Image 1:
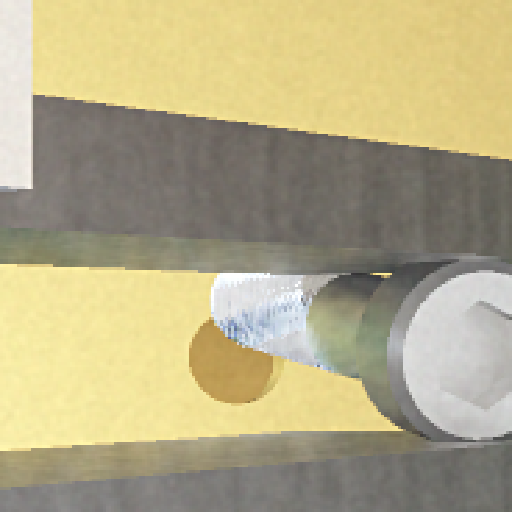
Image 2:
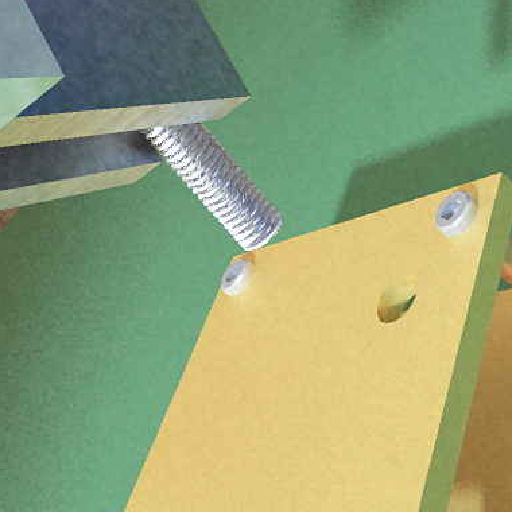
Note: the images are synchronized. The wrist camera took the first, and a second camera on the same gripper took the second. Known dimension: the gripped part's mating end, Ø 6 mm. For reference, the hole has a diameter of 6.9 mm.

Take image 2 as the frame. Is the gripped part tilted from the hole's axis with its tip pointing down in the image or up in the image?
down

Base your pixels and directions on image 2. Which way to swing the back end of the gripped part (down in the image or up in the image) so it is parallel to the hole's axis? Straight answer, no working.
down

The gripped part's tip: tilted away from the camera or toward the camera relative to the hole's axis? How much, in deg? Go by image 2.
away, 1.5°

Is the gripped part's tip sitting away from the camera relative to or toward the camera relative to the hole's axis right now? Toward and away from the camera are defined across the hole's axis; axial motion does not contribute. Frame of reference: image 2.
toward

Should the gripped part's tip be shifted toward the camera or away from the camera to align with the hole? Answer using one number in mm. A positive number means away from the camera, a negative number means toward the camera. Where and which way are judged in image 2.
+1.4
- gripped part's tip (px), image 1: (255, 300)
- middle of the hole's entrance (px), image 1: (237, 357)
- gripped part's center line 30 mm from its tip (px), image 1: (428, 342)
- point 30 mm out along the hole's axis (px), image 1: (340, 321)
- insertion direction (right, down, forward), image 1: [-0.45, 0.10, 0.89]
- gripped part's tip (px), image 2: (262, 232)
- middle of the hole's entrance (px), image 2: (397, 298)
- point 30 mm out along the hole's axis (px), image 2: (221, 161)
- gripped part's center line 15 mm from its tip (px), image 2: (183, 141)
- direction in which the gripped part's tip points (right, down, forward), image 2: [0.58, 0.75, 0.32]
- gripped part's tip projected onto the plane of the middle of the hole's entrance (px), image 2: (385, 326)
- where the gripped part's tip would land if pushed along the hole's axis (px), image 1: (192, 327)

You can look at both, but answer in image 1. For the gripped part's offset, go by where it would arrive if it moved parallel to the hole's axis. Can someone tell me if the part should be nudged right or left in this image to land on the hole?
It should be nudged right.
